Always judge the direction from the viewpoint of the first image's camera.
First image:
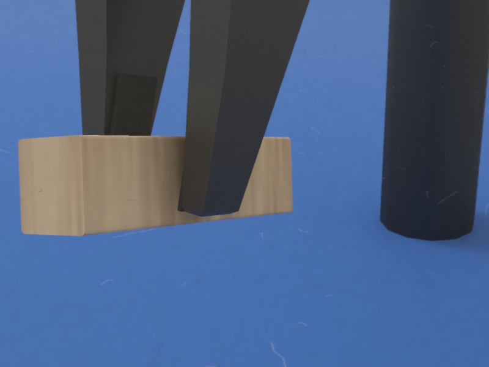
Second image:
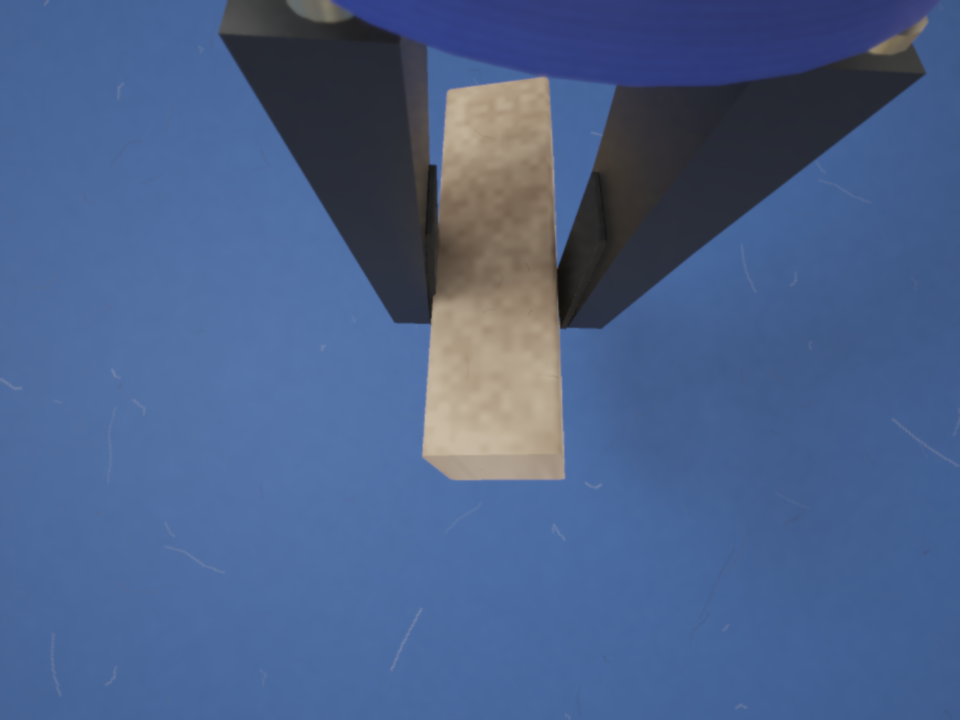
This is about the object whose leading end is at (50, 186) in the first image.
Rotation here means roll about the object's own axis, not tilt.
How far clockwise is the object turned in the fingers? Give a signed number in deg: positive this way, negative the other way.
-13
